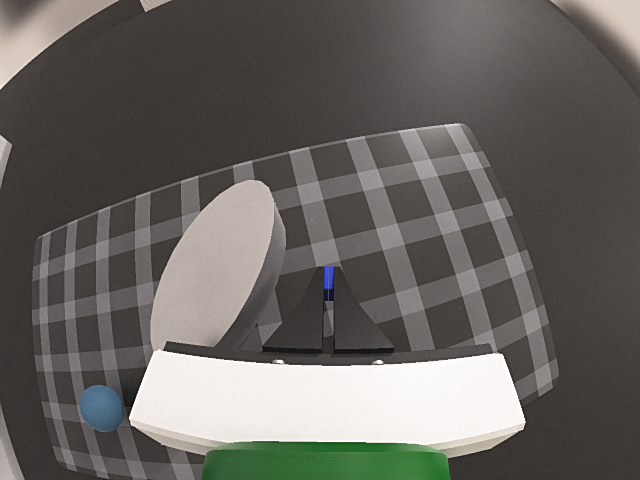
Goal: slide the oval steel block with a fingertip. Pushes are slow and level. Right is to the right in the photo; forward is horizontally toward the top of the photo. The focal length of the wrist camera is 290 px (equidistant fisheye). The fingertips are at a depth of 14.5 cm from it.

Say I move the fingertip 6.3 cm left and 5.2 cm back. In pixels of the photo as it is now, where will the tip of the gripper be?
(206, 369)

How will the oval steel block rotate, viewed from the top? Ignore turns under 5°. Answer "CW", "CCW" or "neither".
neither
